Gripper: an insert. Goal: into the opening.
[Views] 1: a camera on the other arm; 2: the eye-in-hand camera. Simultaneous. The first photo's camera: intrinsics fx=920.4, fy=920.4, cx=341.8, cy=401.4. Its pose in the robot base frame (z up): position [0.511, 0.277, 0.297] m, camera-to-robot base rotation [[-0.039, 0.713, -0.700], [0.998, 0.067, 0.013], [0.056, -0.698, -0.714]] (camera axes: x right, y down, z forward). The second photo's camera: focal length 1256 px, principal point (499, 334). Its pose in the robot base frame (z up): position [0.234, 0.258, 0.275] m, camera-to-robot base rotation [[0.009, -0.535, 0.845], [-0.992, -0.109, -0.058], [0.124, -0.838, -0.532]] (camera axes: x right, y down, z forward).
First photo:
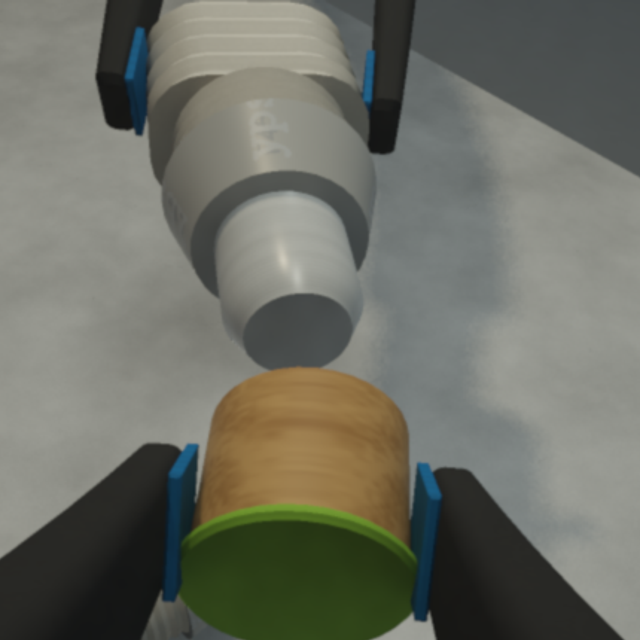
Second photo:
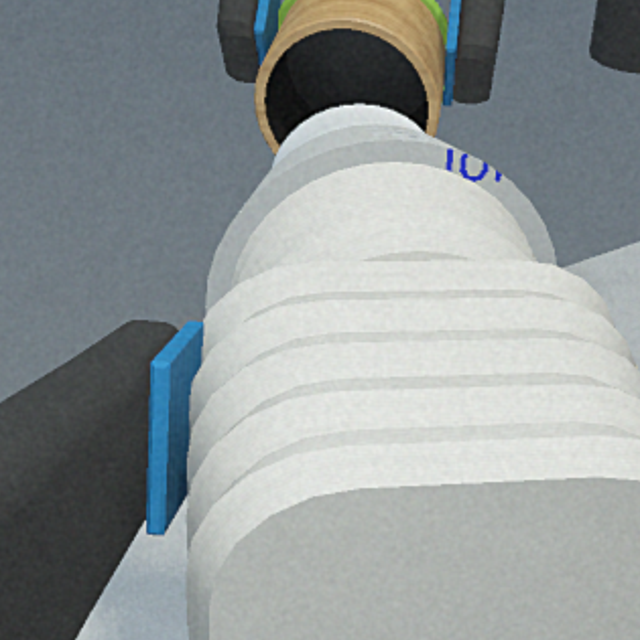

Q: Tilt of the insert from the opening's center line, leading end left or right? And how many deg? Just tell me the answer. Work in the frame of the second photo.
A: left, 12 degrees

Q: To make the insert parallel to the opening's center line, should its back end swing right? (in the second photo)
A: no
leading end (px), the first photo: (298, 335)
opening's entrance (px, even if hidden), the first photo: (310, 436)
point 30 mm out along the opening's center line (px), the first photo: (321, 303)
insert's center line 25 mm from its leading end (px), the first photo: (279, 240)
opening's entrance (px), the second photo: (346, 108)
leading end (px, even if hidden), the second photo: (352, 168)
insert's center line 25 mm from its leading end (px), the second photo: (373, 250)
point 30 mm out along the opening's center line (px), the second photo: (322, 188)
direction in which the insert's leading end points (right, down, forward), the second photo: [-0.20, -0.52, 0.83]
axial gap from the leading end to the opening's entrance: 0.022 m
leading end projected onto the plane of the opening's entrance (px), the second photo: (367, 112)
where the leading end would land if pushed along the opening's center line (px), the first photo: (287, 435)
